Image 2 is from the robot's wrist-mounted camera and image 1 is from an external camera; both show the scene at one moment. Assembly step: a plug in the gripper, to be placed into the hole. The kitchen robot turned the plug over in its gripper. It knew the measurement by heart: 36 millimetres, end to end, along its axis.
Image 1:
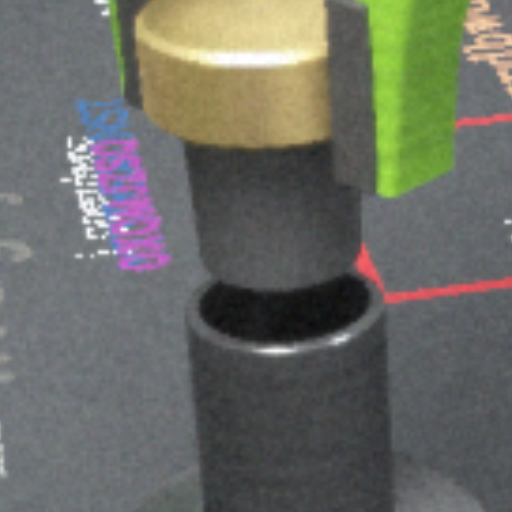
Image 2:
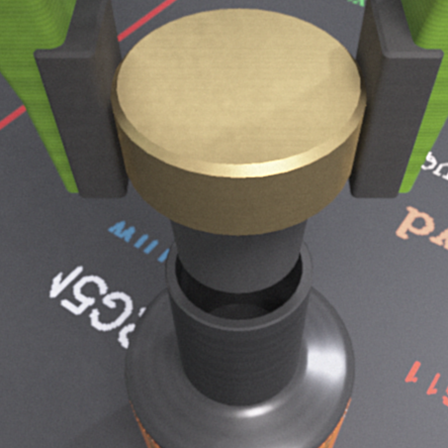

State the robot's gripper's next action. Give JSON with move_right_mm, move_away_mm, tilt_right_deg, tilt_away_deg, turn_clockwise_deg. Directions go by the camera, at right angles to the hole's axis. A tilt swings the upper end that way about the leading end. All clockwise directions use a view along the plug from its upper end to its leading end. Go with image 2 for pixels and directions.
{"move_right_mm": 0.0, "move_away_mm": 0.1, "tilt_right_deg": 0, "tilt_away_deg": 0, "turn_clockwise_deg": 0}
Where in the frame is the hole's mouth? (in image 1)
(284, 301)
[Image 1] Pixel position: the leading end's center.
(280, 253)
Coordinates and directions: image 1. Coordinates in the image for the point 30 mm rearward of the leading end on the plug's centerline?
(266, 49)
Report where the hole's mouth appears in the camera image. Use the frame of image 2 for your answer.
(238, 264)
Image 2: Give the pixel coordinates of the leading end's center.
(238, 240)
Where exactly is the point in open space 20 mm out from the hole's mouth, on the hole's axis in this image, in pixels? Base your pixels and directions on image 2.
(238, 194)
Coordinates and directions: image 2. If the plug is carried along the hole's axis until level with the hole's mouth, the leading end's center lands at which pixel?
(238, 264)
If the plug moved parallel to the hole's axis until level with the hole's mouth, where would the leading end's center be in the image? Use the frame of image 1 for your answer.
(284, 302)
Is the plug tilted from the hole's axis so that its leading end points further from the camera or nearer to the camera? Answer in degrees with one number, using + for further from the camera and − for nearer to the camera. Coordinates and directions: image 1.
0
